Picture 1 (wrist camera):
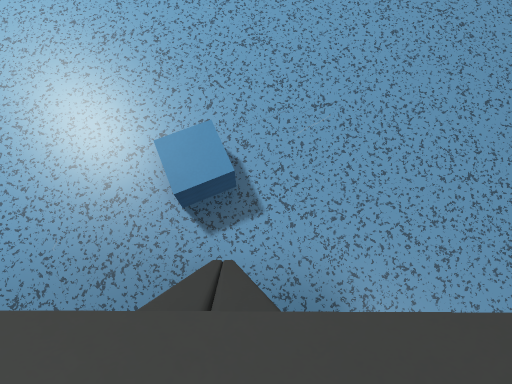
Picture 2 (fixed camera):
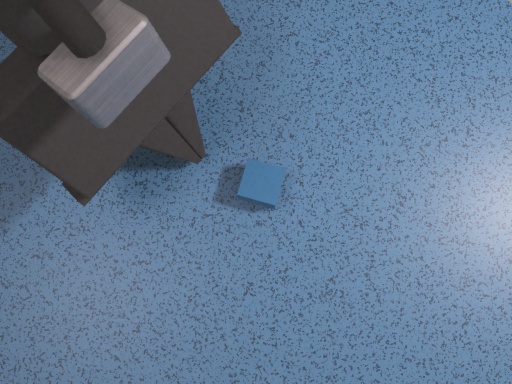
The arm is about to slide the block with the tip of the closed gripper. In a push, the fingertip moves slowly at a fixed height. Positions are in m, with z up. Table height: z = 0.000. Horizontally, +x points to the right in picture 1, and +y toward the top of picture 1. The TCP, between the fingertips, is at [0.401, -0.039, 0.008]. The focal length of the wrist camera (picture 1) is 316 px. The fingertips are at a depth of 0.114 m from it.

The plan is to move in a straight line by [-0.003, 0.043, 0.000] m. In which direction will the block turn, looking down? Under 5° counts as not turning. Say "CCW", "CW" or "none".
CCW
